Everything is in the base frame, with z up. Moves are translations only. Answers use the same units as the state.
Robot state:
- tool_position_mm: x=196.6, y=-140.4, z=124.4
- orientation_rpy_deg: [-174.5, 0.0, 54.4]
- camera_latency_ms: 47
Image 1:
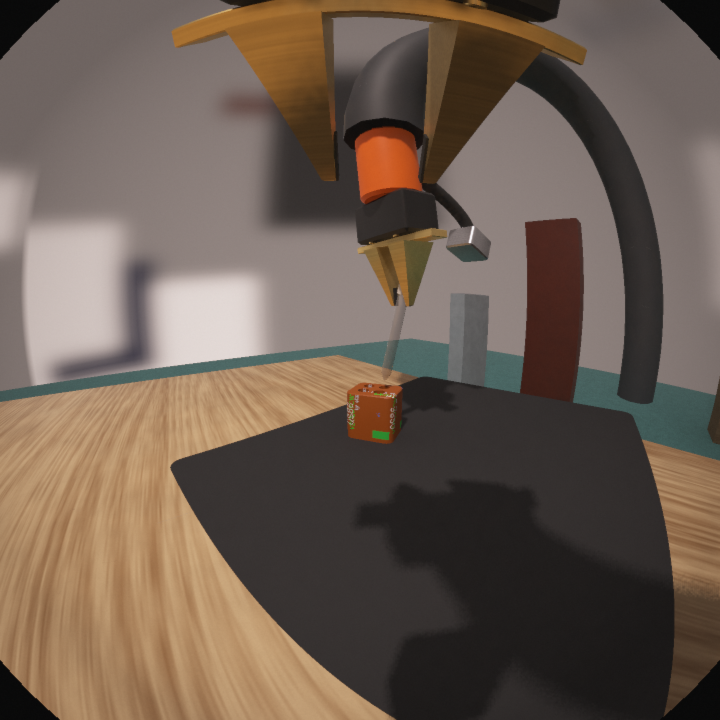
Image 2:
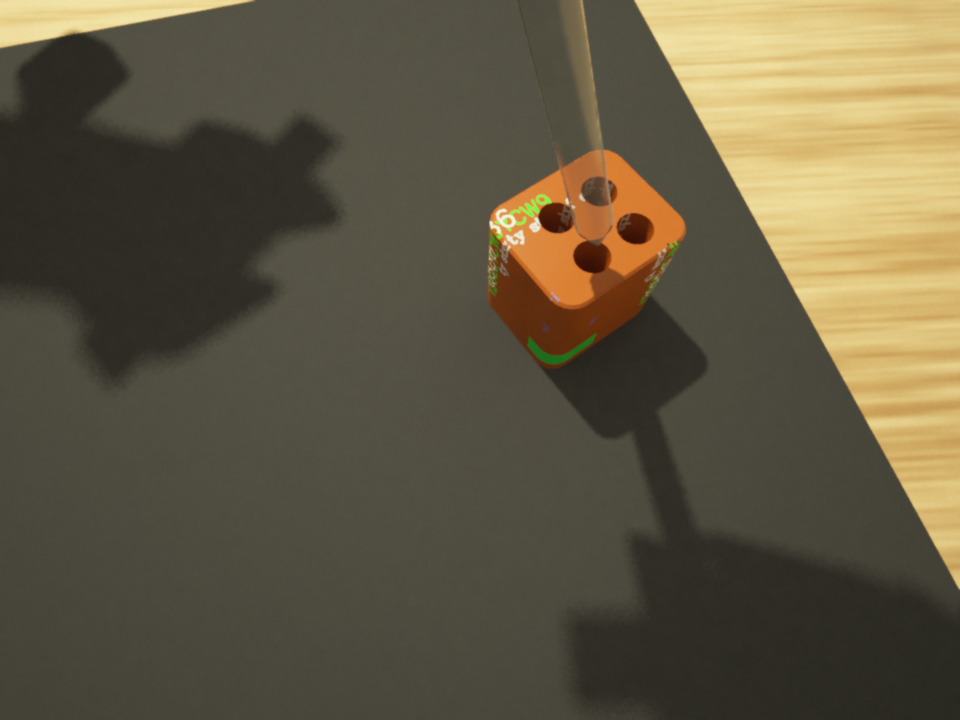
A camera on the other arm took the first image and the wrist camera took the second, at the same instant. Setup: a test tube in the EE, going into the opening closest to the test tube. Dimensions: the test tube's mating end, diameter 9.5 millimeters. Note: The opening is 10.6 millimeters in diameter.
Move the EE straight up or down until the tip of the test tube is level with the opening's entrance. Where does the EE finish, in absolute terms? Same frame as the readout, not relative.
x=196.6, y=-140.4, z=117.0

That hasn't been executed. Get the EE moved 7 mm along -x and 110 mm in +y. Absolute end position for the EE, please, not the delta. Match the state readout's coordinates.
x=189.6, y=-30.4, z=124.4
